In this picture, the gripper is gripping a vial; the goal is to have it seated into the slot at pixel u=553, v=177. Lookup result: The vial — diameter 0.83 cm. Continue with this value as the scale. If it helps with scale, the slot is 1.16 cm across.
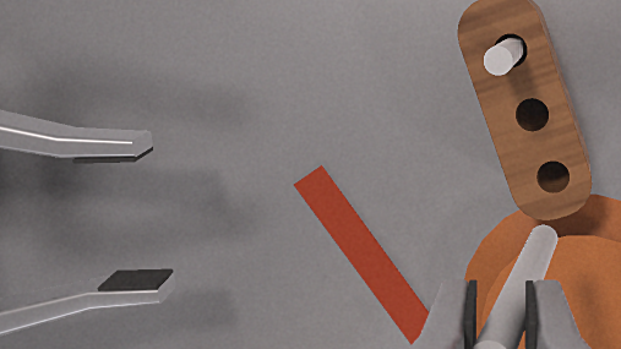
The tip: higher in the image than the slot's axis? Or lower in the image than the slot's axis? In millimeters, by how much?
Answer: lower, 8.1 mm
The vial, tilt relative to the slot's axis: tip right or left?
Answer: right
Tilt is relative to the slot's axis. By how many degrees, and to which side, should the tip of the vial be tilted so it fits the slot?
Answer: 5.6° to the left
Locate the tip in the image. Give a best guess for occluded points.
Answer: (544,237)
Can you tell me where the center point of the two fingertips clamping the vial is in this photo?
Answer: (500,310)
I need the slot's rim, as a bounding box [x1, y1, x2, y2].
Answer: [536, 161, 569, 193]
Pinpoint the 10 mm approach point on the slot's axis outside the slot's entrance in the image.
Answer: (552,184)
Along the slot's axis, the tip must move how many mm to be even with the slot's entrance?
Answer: Can't tell exactly from nearly end-on: probably 23 to 50 mm. A look from the side would help.
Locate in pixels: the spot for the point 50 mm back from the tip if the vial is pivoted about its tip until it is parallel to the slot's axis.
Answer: (536,306)
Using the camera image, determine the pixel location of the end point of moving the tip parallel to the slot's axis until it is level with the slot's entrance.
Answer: (548,199)
